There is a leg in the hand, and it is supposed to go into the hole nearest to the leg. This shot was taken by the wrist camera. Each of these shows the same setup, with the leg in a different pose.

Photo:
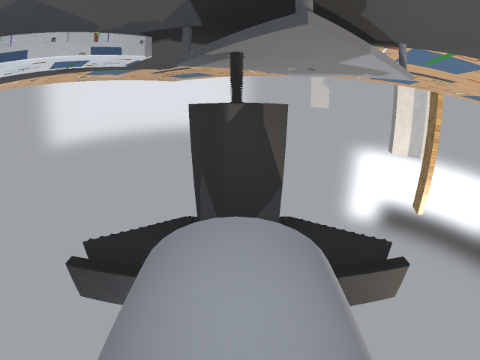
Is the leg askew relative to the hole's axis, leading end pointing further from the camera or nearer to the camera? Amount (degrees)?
0°

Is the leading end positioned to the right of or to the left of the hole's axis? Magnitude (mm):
0 mm
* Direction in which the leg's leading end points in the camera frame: [0.00, -0.94, -0.33]

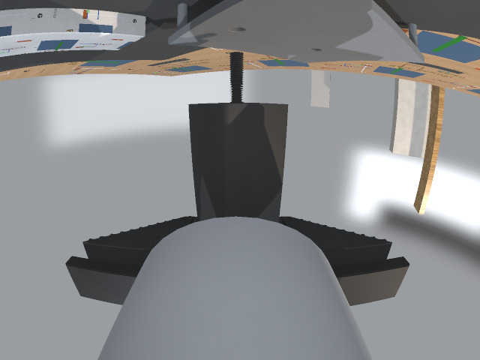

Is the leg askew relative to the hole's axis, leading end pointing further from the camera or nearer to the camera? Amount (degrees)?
0°

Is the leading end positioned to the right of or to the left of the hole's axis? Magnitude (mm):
0 mm

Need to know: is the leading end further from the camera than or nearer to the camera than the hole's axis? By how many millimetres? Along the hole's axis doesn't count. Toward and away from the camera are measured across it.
0 mm
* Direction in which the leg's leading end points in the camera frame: [0.00, -0.94, -0.33]

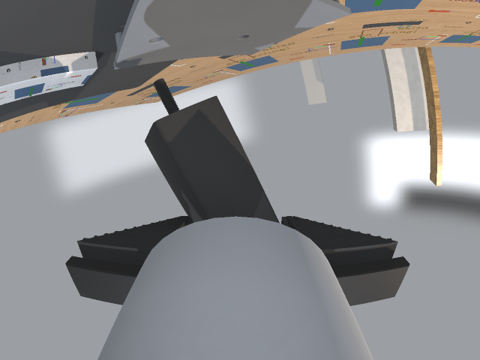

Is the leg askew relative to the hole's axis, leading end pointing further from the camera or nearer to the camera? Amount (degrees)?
Further, 9°

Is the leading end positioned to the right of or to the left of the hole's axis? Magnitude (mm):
Left, 3 mm
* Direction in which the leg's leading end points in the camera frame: [-0.47, -0.87, -0.16]

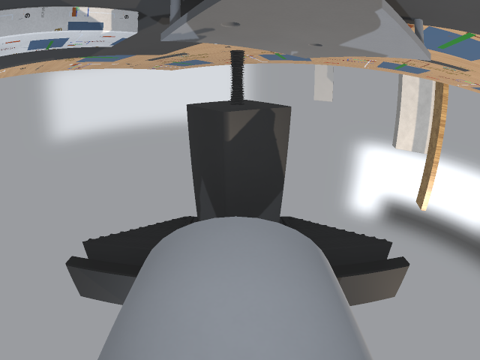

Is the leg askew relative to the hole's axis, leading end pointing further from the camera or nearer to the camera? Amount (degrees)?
Nearer, 3°

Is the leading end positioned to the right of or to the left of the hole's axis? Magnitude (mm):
Right, 3 mm

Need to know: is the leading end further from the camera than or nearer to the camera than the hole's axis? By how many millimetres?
Nearer, 1 mm
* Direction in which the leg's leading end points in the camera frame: [0.00, -0.91, -0.42]

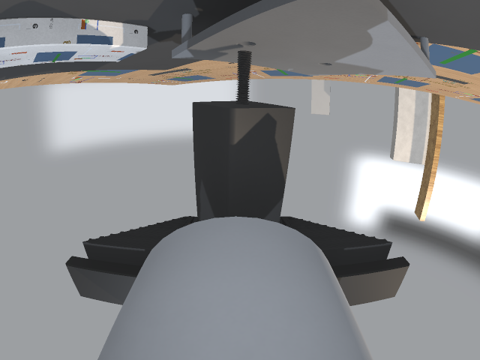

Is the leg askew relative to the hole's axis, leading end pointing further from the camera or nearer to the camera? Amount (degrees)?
Nearer, 5°

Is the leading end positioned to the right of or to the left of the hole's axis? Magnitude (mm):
Left, 1 mm

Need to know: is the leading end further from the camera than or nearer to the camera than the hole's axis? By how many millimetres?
Further, 2 mm
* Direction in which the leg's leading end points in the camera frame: [0.04, -0.92, -0.39]

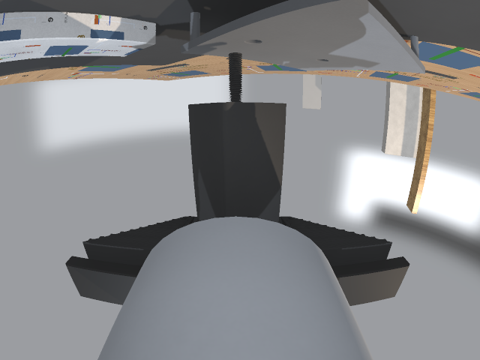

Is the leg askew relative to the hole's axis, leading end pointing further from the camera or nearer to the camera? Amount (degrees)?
Further, 1°

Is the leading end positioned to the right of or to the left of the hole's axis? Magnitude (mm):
Left, 8 mm

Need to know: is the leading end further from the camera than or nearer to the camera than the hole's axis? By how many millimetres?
Nearer, 1 mm
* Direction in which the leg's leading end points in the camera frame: [-0.01, -0.95, -0.31]

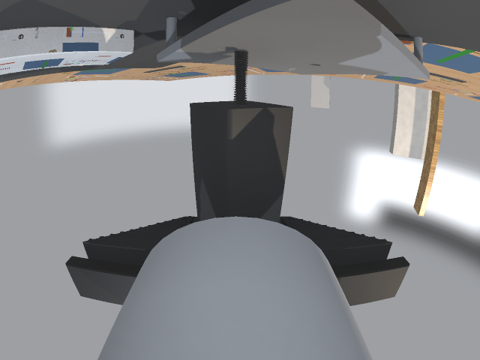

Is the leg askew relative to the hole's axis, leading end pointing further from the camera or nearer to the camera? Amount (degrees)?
Nearer, 4°

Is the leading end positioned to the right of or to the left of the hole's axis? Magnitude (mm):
Right, 5 mm

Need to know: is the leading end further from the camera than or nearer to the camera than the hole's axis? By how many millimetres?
Further, 3 mm
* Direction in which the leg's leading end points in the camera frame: [0.02, -0.92, -0.39]

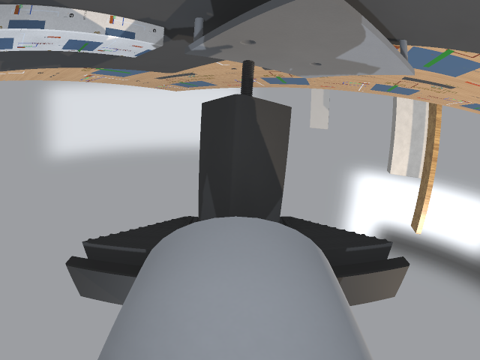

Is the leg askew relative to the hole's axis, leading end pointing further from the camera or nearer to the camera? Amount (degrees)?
Further, 7°

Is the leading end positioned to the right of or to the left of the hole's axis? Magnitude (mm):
Right, 1 mm

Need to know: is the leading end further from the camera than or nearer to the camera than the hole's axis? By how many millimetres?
Further, 2 mm
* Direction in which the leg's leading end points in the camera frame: [0.07, -0.99, -0.13]
